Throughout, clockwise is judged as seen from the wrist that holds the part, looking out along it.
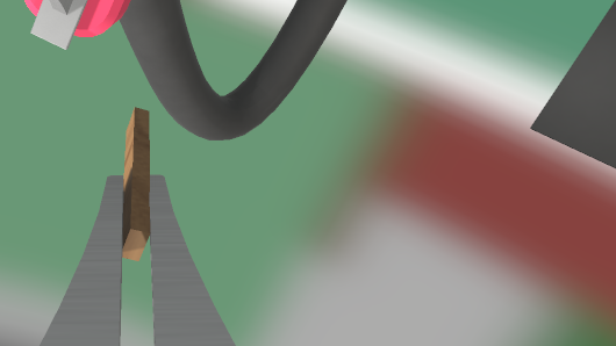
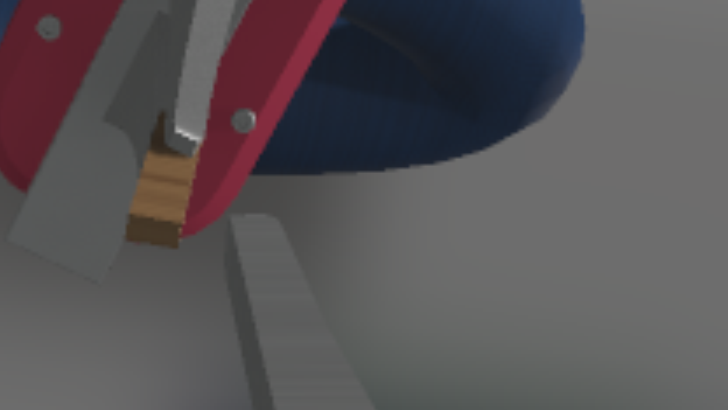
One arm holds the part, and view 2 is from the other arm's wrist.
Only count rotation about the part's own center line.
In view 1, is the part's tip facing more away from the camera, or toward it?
Away
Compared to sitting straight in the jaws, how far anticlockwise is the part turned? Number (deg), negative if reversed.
-17
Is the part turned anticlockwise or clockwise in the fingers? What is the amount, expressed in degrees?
17 degrees clockwise
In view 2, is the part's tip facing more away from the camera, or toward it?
Toward
